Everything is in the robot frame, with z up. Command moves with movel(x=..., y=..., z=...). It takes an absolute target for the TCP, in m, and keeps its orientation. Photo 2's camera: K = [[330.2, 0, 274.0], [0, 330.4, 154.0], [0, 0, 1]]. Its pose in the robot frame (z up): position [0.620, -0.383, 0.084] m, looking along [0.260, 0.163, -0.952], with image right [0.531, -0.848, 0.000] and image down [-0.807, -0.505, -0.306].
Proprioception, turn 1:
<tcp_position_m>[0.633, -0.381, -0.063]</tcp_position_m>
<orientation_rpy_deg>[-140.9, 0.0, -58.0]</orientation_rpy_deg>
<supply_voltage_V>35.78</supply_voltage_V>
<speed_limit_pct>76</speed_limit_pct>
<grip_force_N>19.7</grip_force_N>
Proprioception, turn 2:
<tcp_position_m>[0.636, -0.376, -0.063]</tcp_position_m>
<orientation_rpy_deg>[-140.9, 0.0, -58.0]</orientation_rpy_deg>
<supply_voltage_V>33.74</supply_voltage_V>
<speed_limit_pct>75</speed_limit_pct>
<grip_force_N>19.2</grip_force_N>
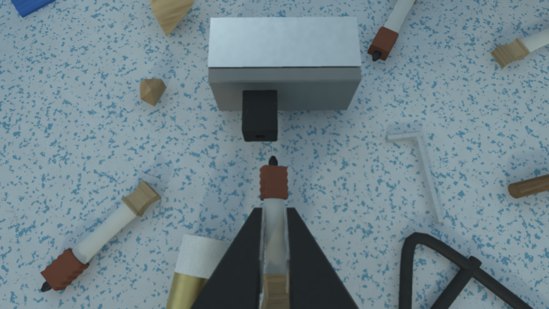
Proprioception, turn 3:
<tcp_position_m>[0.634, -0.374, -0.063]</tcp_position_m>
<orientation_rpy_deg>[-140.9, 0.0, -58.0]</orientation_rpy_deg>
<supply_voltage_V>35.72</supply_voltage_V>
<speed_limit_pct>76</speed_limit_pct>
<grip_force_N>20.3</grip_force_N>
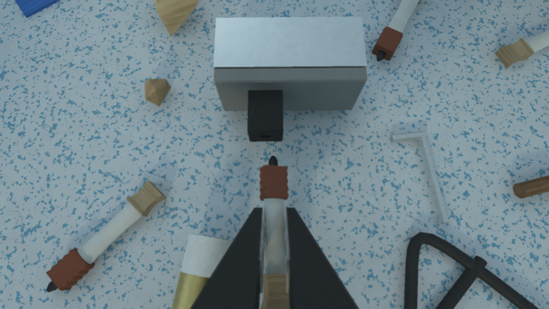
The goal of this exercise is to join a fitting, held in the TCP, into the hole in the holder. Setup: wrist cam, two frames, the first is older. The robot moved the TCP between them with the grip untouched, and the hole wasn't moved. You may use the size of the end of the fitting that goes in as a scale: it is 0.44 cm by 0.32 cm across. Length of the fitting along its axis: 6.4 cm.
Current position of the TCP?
[0.634, -0.374, -0.063]

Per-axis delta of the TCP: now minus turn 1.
[0.001, 0.007, 0.000]
